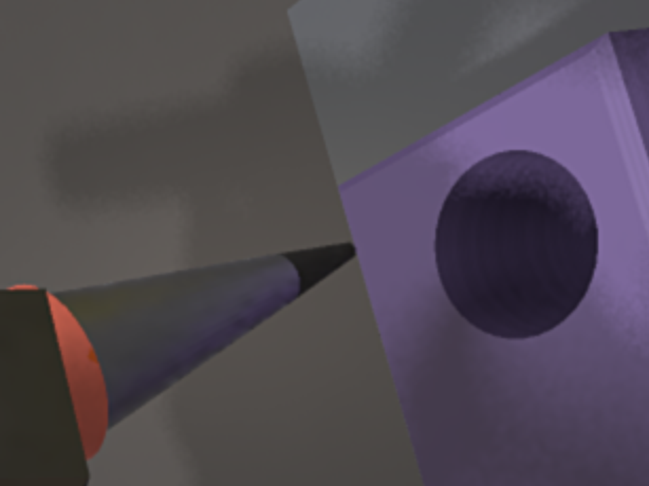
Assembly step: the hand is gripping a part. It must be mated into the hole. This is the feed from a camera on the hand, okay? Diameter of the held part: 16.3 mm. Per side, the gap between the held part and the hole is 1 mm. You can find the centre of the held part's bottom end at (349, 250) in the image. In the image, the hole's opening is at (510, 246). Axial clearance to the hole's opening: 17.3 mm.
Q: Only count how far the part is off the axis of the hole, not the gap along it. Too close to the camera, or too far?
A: Too far.
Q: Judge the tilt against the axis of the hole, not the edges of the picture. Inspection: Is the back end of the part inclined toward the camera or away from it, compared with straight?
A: The back end is inclined 3° toward the camera.
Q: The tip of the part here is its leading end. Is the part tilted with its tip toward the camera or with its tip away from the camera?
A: It's tilted 3° with its tip away from the camera.
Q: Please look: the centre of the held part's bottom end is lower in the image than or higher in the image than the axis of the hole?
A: Higher
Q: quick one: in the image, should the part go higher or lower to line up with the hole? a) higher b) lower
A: b
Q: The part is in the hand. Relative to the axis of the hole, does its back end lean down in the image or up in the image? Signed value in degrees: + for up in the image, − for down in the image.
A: -10
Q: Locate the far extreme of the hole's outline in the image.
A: (435, 258)
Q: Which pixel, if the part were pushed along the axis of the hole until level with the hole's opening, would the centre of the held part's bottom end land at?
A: (490, 227)
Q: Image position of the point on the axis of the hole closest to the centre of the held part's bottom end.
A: (368, 270)
